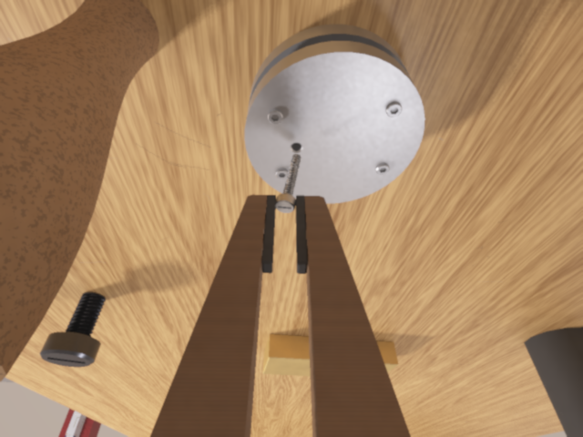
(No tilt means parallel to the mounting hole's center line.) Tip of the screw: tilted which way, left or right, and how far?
10.2° to the right
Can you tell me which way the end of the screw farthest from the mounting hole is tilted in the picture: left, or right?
Left
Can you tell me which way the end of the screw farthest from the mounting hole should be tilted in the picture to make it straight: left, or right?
Right
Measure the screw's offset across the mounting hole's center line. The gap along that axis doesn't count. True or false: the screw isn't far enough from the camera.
True
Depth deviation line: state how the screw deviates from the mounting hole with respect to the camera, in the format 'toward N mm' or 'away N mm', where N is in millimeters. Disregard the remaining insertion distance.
toward 1 mm
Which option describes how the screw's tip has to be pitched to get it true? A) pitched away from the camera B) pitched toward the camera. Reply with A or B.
A
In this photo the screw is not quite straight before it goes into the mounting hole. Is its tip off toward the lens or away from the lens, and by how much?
Toward the lens, 4.6°
